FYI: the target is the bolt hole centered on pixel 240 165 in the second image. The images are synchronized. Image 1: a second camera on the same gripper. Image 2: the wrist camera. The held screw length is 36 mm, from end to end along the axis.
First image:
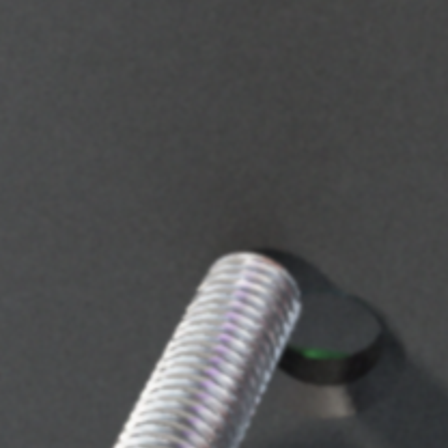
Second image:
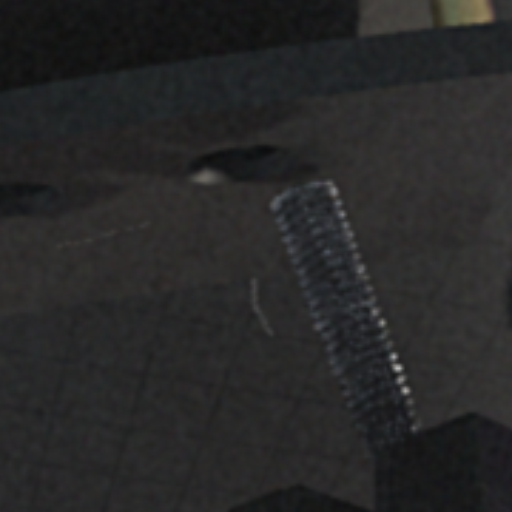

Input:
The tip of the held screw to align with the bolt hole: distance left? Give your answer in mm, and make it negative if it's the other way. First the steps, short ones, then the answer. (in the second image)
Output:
Tip at [301, 192], bolt hole at [240, 165]
Gap along the axis ≈ 1.7 mm
Pushed straight in, it lands at [298, 174]
Its miss has a component of 57.0 px right
Scale that way ≈ 11.58 px/mm
Offset = 57.0 / 11.58 = 4.9 mm
So: 4.9
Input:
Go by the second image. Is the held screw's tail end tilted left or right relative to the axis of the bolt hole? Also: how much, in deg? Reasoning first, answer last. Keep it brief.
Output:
Tip at [301, 192]
20 mm back along its center line: [379, 405]
If it were straight, that would be at [333, 417]
The difference has a component of 46.5 px right
At about 11.72 px/mm, that's 46.5 / 11.72 = 4.0 mm
Its tail end leans asin(4.0 / 20) = 12° that way, so its tip points left
So: Right, 12°
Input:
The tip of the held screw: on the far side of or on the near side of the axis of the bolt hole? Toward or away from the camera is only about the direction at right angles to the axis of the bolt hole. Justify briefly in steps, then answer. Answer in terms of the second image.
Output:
The second image: tip at [301, 192], bolt hole at [240, 165]
The first image: tip at [253, 291], bolt hole at [322, 354]
Let g be the gap along the axis, d the offset away from the second image's camera, and s the offset to the right in the second image
s ≈ 4.9 mm
In the second image it looks 3.0 mm out along the axis: 0.96 g + 0.3 d - 0.01 s = 3.0
In the first image it looks -3.3 mm out along the axis: 0.62 g - 0.78 d - 0.08 s = -3.3
Solving: g = 1.6 mm, d = 5.0 mm
So: Far side
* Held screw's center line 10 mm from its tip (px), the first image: [203, 394]
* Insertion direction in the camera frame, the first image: [0.16, -0.59, 0.79]
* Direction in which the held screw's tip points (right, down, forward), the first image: [0.35, -0.56, 0.75]
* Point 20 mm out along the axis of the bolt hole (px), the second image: [271, 401]
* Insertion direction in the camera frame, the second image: [-0.16, -0.98, 0.15]
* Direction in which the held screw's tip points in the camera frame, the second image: [-0.35, -0.93, 0.14]
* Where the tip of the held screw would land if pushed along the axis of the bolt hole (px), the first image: [255, 275]
